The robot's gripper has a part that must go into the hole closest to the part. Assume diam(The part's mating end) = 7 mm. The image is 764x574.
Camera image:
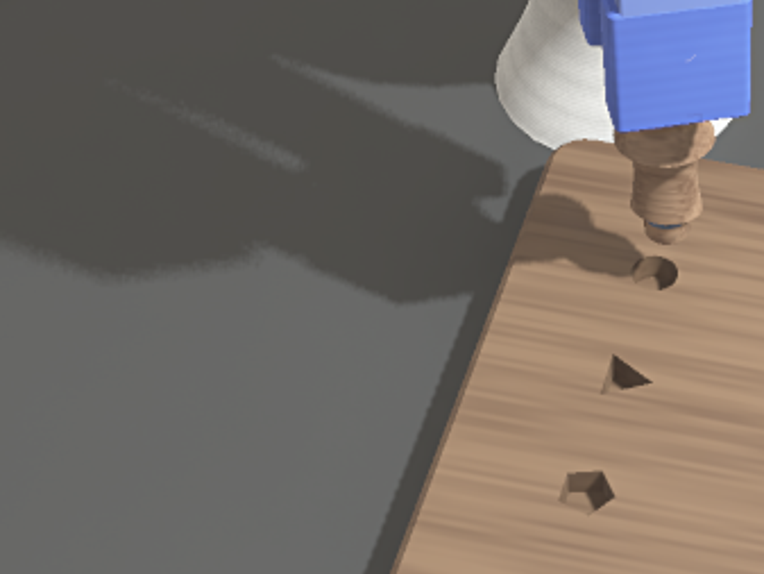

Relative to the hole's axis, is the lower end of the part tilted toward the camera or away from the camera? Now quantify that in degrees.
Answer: 5 deg toward
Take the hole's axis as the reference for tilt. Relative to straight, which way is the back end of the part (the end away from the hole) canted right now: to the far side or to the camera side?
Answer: Far side
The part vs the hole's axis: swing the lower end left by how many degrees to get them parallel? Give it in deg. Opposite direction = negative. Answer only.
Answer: +2
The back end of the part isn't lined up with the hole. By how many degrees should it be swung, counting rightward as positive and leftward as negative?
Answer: +2°
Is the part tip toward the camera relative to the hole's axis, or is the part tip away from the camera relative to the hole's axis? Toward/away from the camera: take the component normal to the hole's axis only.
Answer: Toward
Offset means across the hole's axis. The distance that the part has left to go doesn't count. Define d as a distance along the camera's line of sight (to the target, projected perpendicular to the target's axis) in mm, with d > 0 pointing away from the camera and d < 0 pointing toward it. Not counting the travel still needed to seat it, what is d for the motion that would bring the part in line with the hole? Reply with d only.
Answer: 1
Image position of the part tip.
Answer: (667, 230)
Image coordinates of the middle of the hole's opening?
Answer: (654, 273)
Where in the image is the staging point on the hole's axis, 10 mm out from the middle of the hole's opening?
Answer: (654, 228)
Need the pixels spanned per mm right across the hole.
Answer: 6.3
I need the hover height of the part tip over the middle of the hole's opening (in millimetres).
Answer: 10
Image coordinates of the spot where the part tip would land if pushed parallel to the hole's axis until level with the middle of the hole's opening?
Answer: (666, 276)
